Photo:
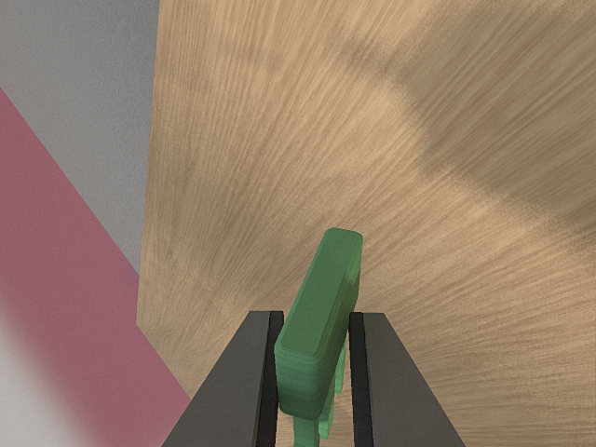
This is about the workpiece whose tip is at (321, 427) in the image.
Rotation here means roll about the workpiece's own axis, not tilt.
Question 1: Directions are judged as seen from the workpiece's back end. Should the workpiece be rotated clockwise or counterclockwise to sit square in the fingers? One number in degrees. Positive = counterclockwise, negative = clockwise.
16

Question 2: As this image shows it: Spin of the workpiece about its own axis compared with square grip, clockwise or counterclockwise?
Clockwise
